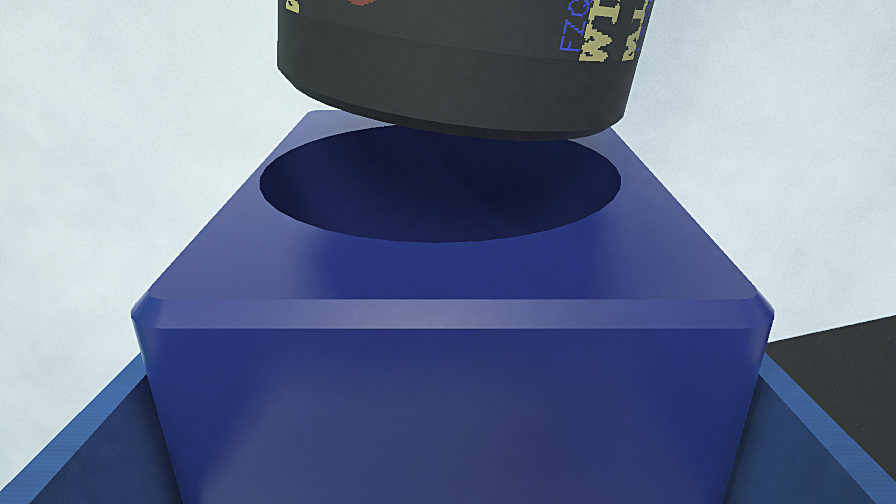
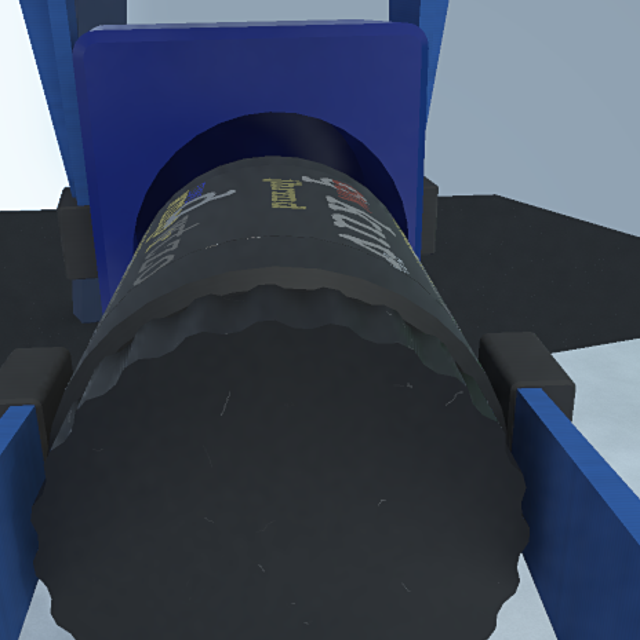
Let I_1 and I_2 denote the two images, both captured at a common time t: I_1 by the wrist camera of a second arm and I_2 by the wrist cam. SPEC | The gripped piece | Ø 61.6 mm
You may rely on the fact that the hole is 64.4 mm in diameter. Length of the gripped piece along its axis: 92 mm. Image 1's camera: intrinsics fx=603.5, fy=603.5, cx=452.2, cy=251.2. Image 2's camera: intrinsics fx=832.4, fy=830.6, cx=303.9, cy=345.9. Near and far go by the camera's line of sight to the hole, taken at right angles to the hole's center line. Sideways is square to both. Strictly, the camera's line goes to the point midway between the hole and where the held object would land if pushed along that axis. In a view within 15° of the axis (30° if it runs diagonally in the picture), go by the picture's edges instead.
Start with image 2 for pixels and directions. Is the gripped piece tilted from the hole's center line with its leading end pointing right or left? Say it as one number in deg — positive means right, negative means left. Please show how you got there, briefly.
Leading end at (274, 295)
50 mm back along its center line: (278, 395)
If it were straight, that would be at (320, 392)
The difference has a component of 38.6 px left
At about 6.07 px/mm, that's 38.6 / 6.07 = 6.4 mm
Its tail end leans asin(6.4 / 50) = 7° that way, so its leading end points right
Final answer: 7
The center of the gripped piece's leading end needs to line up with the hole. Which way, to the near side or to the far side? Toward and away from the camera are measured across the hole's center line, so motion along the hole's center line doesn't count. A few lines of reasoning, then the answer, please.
Image 2: leading end at (274, 295), hole at (274, 255)
Image 1: leading end at (451, 92), hole at (441, 167)
Let g be the gap along the axis, d the offset away from image 2's camera, and s the offset to the right in image 2
s ≈ -4.0 mm
In image 2 it looks 7.8 mm out along the axis: 0.31 g + 0.95 d + 0.03 s = 7.8
In image 1 it looks 13.6 mm out along the axis: 0.95 g + 0.29 d - 0.12 s = 13.6
Solving: g = 12.5 mm, d = 4.3 mm
Final answer: Near side
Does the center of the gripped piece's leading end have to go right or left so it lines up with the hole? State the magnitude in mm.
4.0 mm right
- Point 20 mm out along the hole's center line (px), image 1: (440, 53)
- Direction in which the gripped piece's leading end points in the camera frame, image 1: [-0.14, 0.89, 0.44]
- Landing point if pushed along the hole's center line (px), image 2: (267, 278)
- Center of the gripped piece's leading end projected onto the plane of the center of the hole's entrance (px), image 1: (451, 158)
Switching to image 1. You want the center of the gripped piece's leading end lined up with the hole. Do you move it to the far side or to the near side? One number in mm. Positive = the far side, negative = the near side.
-5.5
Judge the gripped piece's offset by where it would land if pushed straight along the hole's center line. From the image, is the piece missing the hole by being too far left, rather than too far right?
No
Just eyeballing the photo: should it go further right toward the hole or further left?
It should go further left.
